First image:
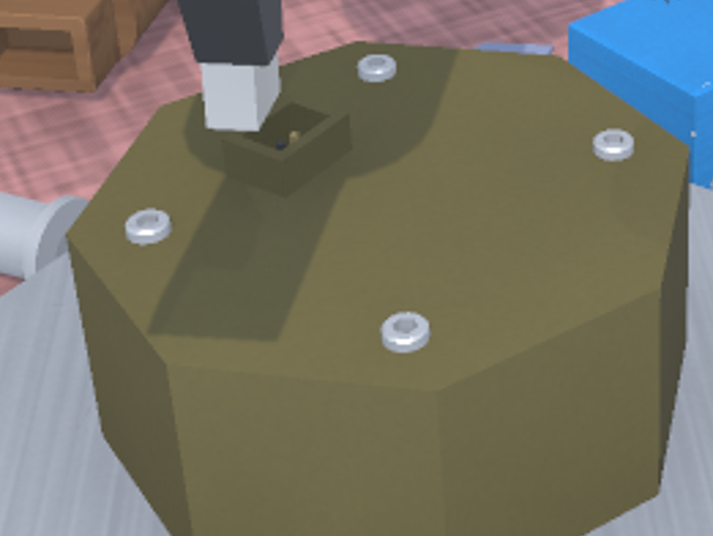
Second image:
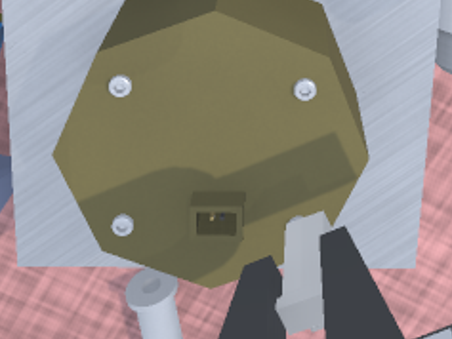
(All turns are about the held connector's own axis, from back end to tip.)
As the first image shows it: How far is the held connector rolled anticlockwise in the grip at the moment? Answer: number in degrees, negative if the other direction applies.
0
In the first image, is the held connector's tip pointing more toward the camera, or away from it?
away
